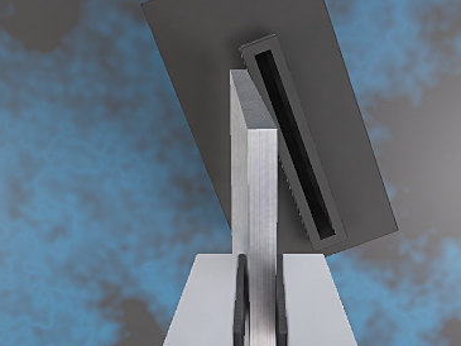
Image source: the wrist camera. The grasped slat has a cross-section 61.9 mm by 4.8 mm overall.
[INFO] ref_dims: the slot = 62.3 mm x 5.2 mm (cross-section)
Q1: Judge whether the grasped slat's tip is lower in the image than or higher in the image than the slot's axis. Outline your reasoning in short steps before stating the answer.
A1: Tip at (239, 172), slot at (296, 148)
Gap along the axis ≈ 3.9 mm
Pushed straight in, it lands at (238, 169)
Its miss has a component of 19.7 px toward the bottom of the picture
Scale that way ≈ 3.15 px/mm
Offset = 19.7 / 3.15 = 6.3 mm
=> Lower
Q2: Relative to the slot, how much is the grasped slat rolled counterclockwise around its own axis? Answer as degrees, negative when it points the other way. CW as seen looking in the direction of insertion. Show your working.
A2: Across its tip, its midline runs from (231, 172) to (247, 171)
Matched to the slot, that would run from (231, 174) to (246, 169)
So it's rolled about 20° clockwise
=> -20
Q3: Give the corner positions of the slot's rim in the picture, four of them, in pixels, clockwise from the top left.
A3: (254, 55), (270, 49), (335, 234), (320, 240)
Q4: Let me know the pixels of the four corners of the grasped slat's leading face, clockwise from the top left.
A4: (229, 69), (246, 69), (247, 266), (232, 267)
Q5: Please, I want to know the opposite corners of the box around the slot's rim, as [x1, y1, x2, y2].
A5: [254, 49, 335, 240]
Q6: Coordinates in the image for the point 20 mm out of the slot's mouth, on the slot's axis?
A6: (305, 163)
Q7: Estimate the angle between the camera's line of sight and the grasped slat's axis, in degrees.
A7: 14
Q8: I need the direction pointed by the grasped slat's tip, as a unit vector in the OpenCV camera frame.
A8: [-0.07, -0.28, 0.96]
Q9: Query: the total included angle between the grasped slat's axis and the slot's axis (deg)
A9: 0
